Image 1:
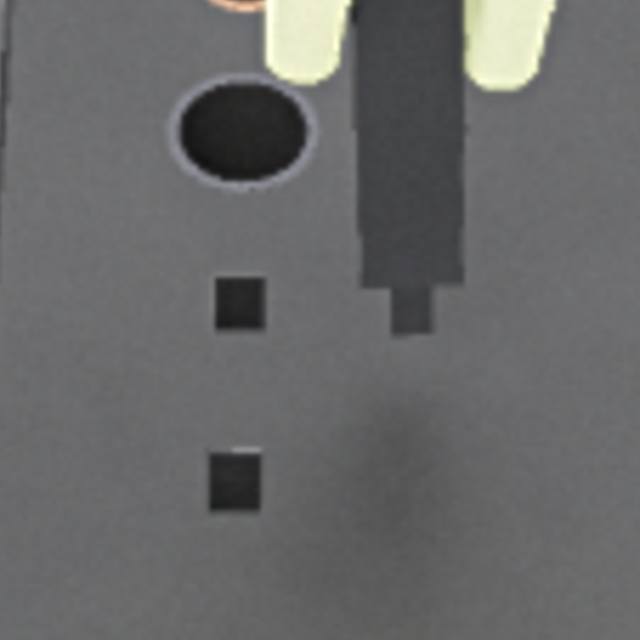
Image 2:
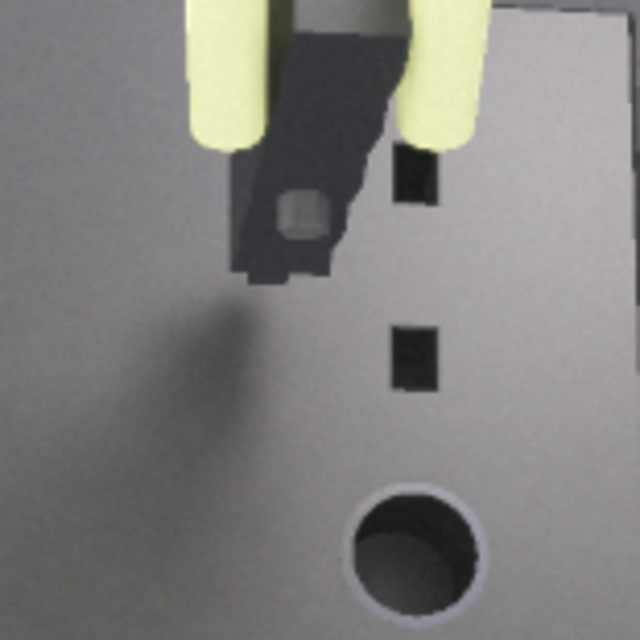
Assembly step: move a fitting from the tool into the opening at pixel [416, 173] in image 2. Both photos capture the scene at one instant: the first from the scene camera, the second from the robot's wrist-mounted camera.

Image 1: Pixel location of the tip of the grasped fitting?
(411,311)

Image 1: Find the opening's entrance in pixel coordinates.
(234,480)

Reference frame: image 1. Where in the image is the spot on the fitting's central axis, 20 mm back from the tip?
(409,153)

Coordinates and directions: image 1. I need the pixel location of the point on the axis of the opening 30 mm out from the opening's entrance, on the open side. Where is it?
(231,250)

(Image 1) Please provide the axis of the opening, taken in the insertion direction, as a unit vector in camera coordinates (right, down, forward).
[0.03, 0.58, 0.81]

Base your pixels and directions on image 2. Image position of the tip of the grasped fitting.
(266,258)

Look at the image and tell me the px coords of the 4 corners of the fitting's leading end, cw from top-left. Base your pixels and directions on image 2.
(247,230), (285,231), (285,286), (247,285)

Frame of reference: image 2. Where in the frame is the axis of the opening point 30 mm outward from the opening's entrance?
(468,22)

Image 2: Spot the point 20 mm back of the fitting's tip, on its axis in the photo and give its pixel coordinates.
(293,166)

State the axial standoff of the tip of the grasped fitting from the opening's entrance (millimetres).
7.0

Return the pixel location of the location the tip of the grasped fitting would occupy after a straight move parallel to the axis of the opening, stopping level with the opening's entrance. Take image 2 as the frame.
(260,286)

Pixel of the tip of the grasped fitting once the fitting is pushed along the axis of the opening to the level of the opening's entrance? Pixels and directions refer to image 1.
(409,363)

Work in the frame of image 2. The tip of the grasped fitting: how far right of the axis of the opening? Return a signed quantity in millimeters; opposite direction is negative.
-10.7

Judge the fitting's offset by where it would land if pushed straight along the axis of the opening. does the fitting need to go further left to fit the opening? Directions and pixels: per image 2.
no

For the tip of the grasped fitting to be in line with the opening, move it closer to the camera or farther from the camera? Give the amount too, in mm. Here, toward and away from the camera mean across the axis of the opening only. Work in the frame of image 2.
14.7 mm farther

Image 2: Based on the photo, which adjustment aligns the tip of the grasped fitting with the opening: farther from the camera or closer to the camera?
Farther

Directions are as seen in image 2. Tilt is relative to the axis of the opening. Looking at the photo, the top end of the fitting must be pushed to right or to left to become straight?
left
